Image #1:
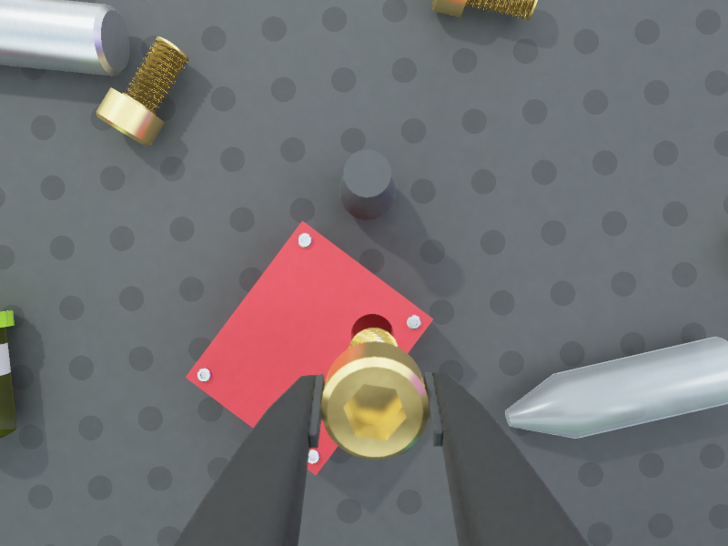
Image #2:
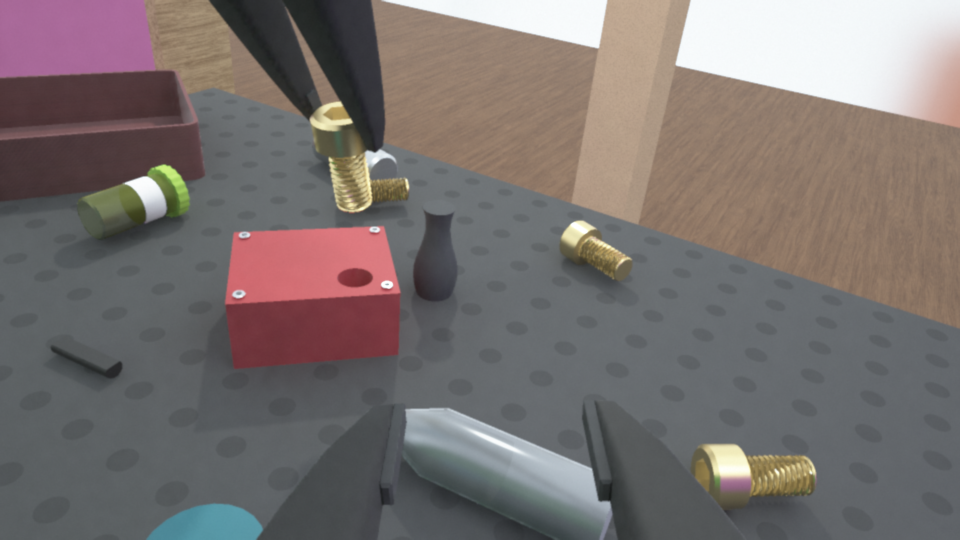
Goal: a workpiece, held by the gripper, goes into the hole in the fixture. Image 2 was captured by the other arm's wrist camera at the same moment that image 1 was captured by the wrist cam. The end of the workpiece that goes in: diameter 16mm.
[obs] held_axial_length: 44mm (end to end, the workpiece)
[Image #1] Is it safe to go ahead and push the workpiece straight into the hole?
Not yet. Swing the workpiece's rear end 9° up in the image, pivoting on its tip. Then push it straight in.
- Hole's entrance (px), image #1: [372, 335]
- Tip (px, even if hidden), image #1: [373, 351]
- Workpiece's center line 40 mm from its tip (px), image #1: [374, 405]
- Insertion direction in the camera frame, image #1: [0.01, -0.01, 1.00]
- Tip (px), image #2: [354, 203]
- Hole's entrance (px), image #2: [355, 277]
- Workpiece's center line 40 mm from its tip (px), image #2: [341, 121]
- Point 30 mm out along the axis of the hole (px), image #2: [354, 222]
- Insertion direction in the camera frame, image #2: [-0.09, 0.85, 0.52]
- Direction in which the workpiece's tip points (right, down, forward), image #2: [0.02, 0.78, 0.62]
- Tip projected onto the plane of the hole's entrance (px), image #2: [355, 277]
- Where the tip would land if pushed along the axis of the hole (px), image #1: [372, 334]

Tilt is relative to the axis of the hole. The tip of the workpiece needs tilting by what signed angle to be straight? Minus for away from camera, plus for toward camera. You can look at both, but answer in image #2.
+6°
